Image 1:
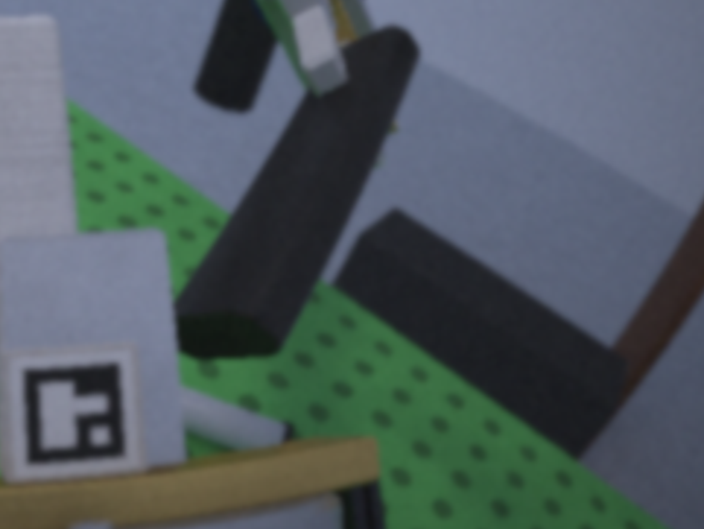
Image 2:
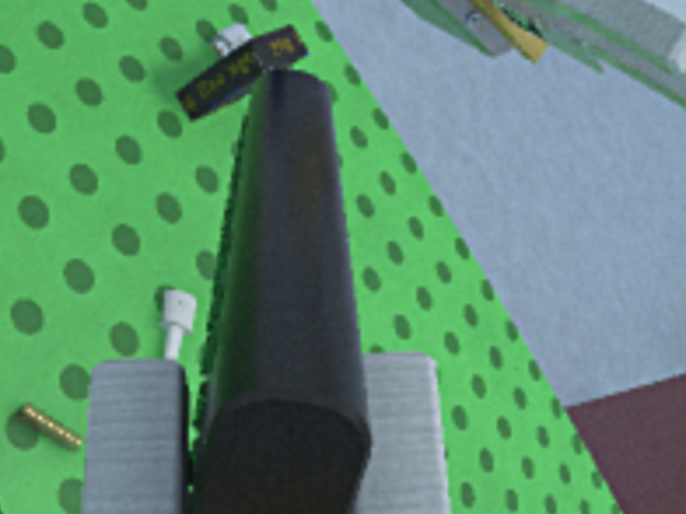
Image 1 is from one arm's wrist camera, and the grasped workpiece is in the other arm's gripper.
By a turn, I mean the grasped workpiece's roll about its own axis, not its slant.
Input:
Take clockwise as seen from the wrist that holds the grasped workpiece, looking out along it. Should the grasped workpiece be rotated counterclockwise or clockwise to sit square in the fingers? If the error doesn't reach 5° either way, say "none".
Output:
counterclockwise
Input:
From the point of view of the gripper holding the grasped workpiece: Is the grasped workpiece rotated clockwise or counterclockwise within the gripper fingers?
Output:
clockwise
